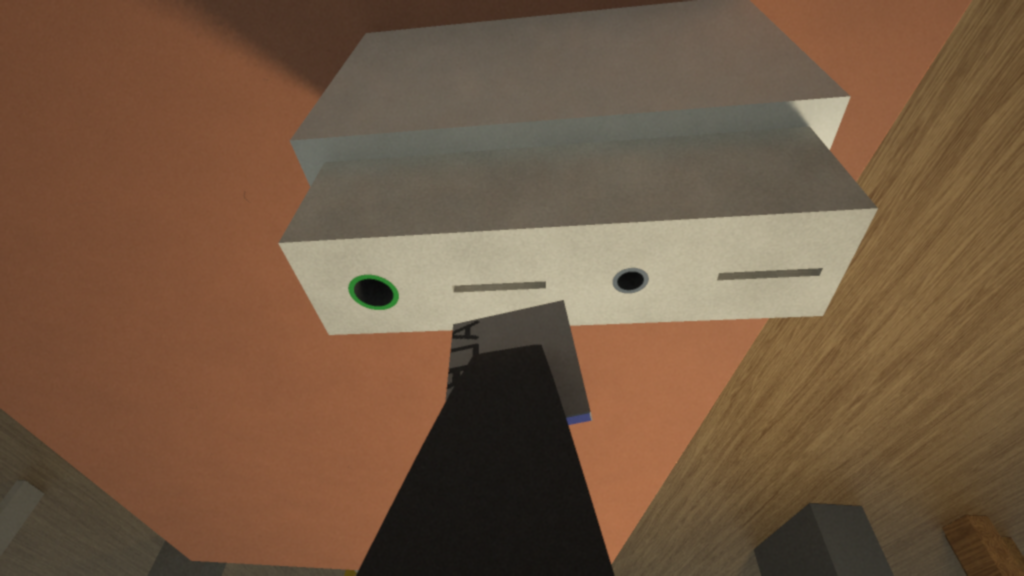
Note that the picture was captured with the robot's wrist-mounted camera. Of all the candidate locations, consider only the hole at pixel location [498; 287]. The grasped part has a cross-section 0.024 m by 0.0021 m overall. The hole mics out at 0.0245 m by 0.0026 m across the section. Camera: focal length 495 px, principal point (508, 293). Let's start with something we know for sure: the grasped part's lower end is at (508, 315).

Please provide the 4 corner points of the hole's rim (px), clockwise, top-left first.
(451, 285), (545, 281), (546, 288), (453, 292)

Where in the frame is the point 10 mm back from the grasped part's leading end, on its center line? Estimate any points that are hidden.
(510, 344)

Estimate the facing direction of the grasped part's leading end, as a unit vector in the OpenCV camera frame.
[-0.04, -0.53, 0.85]

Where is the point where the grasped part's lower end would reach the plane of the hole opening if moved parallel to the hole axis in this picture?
(512, 250)

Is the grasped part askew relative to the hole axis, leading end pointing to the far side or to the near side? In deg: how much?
far side, 13°

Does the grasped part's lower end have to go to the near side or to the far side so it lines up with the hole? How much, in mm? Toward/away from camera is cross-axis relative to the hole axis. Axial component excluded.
far side, 12.8 mm

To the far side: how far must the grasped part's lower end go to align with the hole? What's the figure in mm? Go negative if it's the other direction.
12.8

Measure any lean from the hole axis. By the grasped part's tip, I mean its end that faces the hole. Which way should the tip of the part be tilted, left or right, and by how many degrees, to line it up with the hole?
Right, 3 degrees

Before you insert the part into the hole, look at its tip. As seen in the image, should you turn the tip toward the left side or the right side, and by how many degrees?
The right side, 3 degrees

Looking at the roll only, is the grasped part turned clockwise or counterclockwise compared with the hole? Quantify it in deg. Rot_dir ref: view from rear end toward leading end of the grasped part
counterclockwise, 8°

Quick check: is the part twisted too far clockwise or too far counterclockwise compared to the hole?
counterclockwise

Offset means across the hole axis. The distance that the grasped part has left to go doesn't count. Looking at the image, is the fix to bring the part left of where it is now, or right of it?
The fix is to bring it left.

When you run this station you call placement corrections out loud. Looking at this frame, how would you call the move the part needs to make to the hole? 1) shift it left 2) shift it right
1
